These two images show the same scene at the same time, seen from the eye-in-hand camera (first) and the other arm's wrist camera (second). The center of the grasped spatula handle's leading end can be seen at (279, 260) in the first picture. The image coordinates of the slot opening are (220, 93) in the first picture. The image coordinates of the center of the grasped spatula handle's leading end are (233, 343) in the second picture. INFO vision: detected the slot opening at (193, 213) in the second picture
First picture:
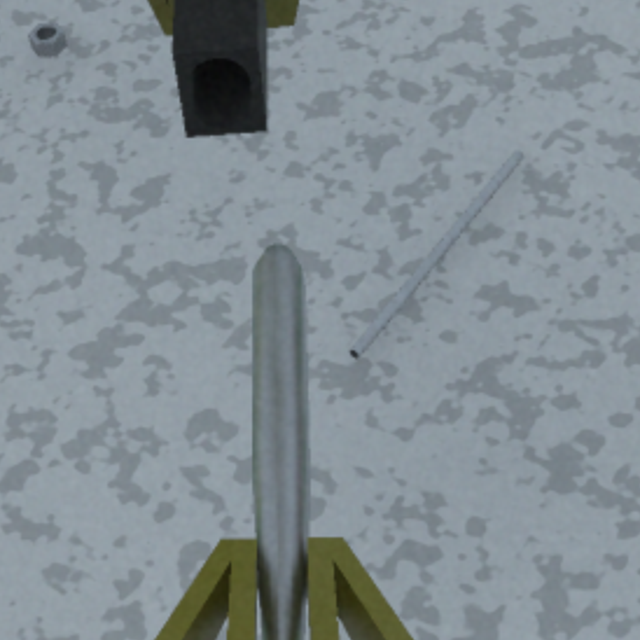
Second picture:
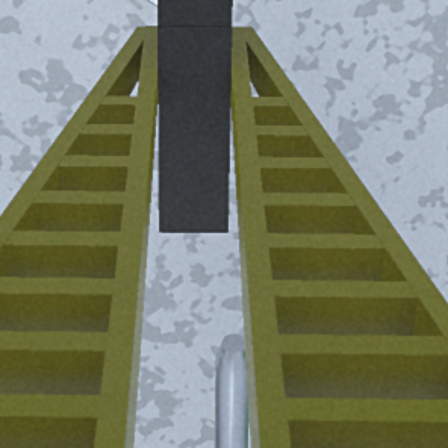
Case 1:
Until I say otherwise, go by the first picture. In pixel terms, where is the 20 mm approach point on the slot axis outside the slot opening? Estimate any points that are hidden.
(218, 193)
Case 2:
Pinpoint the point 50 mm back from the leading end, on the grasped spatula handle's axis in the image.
(282, 583)
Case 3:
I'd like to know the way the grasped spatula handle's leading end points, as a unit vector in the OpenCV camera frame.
[0.01, -0.82, 0.57]
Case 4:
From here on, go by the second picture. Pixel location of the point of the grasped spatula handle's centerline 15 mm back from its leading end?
(232, 410)
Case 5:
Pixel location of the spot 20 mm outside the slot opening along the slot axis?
(193, 313)
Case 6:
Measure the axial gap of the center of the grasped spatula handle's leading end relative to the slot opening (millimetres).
28.8 mm
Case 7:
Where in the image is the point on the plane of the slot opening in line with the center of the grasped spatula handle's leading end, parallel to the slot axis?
(236, 202)
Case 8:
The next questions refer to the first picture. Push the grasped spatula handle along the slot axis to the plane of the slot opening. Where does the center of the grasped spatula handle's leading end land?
(277, 113)
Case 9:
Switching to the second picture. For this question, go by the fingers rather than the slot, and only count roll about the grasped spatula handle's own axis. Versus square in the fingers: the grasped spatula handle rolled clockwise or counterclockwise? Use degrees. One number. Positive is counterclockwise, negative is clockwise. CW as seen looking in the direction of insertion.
7
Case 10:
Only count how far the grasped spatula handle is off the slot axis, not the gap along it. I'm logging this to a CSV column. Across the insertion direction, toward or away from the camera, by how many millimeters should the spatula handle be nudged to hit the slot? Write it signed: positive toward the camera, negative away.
4.2
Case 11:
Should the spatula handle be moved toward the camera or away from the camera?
toward the camera
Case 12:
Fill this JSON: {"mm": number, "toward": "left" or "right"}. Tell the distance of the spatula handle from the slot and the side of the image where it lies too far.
{"mm": 7.4, "toward": "right"}
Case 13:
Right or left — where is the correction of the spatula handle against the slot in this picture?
Left
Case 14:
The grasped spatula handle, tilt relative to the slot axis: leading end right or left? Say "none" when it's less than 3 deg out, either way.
none
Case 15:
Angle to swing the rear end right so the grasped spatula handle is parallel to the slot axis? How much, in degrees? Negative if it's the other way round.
0
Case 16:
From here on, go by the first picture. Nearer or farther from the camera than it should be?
farther
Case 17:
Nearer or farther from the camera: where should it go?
nearer
